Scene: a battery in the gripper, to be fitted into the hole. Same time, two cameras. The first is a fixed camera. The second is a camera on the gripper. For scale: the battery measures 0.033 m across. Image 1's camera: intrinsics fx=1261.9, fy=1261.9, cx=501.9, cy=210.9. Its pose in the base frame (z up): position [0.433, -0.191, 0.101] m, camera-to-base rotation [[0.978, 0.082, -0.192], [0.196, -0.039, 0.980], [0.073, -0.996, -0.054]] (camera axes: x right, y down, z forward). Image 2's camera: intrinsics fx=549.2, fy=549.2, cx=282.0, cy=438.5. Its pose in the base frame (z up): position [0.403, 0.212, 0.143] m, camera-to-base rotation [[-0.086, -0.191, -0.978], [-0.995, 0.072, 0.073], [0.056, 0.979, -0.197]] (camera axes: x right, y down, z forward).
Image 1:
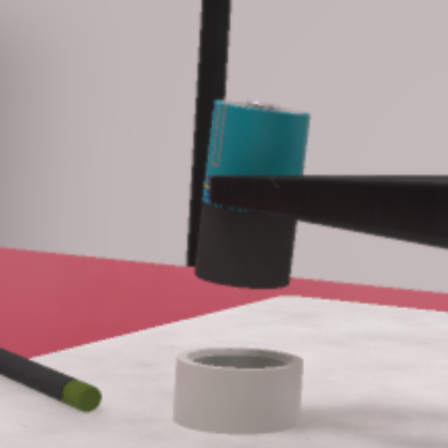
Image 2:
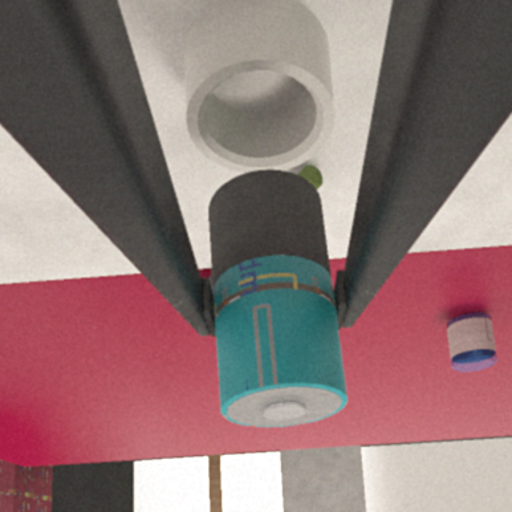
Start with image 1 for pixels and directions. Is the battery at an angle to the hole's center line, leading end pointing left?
Yes

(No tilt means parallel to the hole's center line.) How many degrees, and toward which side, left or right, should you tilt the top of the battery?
3 degrees, left

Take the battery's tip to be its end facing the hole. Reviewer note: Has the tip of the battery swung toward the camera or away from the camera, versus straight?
The tip has swung 4° away from the camera.

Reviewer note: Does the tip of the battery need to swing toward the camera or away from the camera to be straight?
The tip needs to swing 4° toward the camera.
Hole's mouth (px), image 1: (240, 358)
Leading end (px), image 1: (242, 279)
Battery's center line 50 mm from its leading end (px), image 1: (259, 138)
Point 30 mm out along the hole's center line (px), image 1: (245, 273)
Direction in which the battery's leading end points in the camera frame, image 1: [-0.14, 0.98, 0.11]
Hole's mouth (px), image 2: (261, 124)
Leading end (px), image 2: (265, 210)
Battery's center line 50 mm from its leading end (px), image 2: (280, 369)
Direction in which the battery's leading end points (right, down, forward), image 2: [-0.09, -0.96, 0.28]
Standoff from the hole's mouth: 28 mm
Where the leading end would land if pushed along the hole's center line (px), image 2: (260, 128)
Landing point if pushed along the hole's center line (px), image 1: (237, 357)

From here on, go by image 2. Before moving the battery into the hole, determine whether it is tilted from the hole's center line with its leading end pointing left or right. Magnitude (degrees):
Left, 2°
